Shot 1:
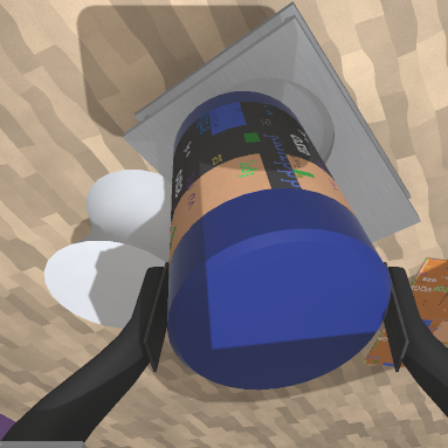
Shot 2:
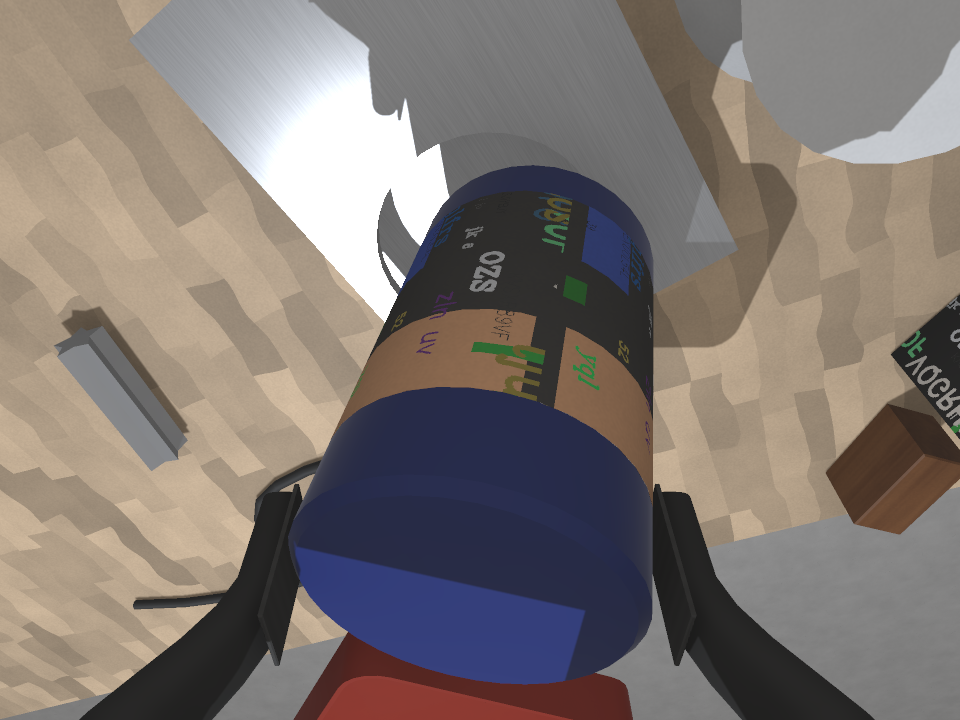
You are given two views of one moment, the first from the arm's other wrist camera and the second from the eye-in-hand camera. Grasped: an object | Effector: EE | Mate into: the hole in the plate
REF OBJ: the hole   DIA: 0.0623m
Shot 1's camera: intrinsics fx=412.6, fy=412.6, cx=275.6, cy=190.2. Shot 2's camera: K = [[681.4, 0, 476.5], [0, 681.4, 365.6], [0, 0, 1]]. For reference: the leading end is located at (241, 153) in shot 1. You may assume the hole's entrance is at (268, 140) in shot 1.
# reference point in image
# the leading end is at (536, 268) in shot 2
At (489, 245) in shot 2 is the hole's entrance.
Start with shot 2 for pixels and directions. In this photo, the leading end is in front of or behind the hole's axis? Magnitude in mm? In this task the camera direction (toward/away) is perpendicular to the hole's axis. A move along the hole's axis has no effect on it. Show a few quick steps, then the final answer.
Shot 2: leading end at (536, 268), hole at (489, 245)
Shot 1: leading end at (241, 153), hole at (268, 140)
Let g be the gap along the axis, d the offset away from shot 2's camera, and s the offset to the right in shot 2
s ≈ 12.1 mm
In shot 2 it looks 6.4 mm out along the axis: 0.46 g + 0.89 d - 0.06 s = 6.4
In shot 1 it looks 6.4 mm out along the axis: 0.52 g - 0.85 d + 0.12 s = 6.4
Solving: g = 12.3 mm, d = 1.7 mm
=> Behind, 1.7 mm
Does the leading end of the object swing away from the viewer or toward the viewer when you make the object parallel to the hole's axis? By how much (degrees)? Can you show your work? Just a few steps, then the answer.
If it were straight, the object would be seen about 30° from end-on
It's seen about 35° from end-on
Its rear end leans 35 - 30 = 5° away from the viewer, so its leading end points toward the viewer
=> Away, 5°
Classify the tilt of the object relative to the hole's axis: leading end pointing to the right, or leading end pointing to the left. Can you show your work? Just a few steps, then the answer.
Leading end at (536, 268)
50 mm back along its center line: (506, 401)
If it were straight, that would be at (553, 388)
The difference has a component of 47.8 px to the left
At about 4.84 px/mm, that's 47.8 / 4.84 = 9.9 mm
Its rear end leans asin(9.9 / 50) = 11° that way, so its leading end points to the right
=> Right
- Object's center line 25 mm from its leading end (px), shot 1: (248, 182)
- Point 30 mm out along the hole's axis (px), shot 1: (267, 177)
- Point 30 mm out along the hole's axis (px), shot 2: (491, 302)
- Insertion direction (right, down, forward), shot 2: [0.00, -0.61, 0.80]
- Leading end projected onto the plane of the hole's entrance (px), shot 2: (533, 246)
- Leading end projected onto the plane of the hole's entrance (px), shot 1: (242, 139)
